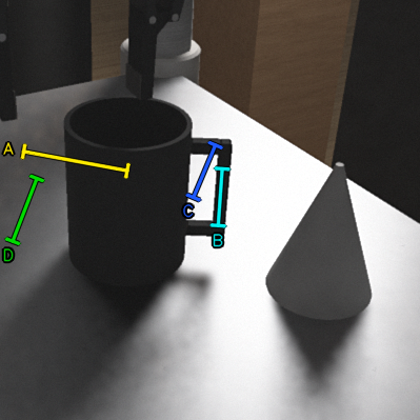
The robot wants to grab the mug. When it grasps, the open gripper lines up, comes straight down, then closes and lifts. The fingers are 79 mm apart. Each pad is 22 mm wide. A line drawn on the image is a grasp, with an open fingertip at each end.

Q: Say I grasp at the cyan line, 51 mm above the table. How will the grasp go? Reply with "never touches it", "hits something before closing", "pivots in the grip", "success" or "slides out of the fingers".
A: success
